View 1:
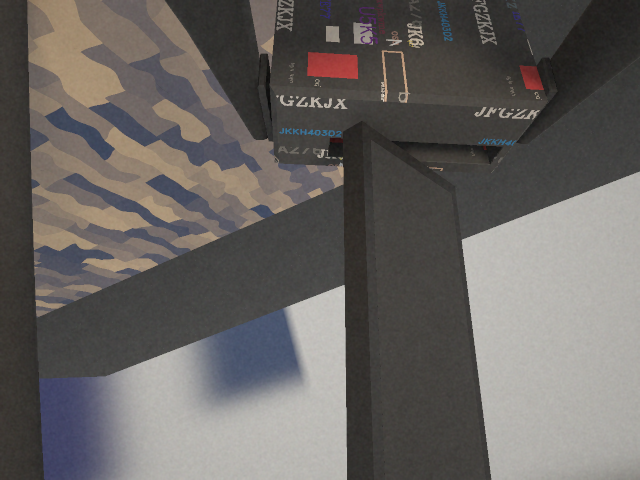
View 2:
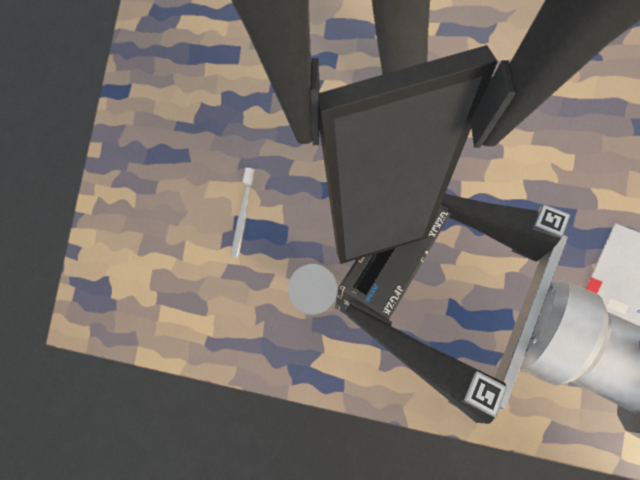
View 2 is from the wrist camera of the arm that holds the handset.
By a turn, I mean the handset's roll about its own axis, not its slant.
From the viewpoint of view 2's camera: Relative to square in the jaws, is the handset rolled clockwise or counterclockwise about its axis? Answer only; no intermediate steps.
counterclockwise
